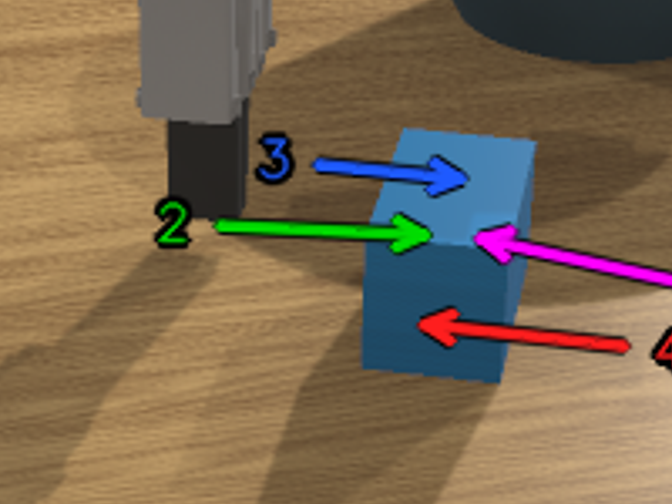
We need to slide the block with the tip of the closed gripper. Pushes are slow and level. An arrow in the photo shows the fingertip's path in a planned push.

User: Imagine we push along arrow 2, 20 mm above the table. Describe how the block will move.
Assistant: It slides along with almost no turn.
